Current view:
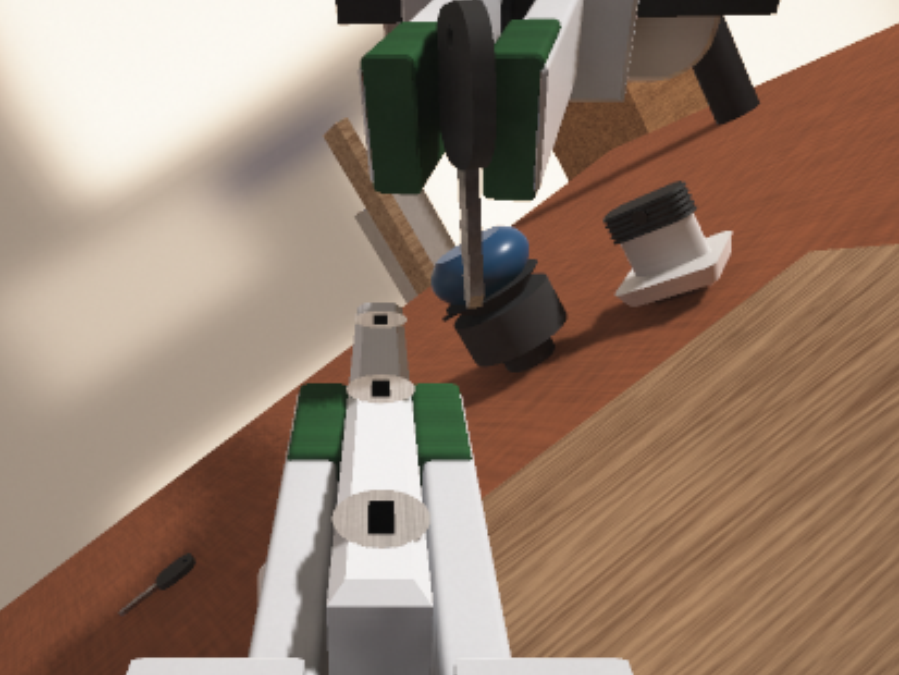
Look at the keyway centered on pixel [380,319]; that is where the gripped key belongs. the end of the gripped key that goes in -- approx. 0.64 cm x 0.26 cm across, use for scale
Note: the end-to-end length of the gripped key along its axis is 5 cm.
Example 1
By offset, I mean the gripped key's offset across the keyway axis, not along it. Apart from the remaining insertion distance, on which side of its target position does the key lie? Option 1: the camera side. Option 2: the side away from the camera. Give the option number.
1
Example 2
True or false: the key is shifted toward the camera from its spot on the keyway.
True
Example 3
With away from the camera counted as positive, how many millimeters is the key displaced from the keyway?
-26.3 mm
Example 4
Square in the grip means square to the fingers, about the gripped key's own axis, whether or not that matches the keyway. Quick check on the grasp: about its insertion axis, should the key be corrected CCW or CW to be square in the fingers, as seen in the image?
CW
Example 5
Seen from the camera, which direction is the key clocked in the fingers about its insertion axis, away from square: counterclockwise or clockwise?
counterclockwise
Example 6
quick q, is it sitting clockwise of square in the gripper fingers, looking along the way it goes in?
no
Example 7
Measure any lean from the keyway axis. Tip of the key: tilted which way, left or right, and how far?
6° to the right
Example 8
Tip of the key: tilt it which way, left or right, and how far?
6° to the left
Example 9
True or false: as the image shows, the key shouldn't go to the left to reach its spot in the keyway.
False
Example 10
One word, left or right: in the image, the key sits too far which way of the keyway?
right
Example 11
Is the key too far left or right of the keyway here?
right
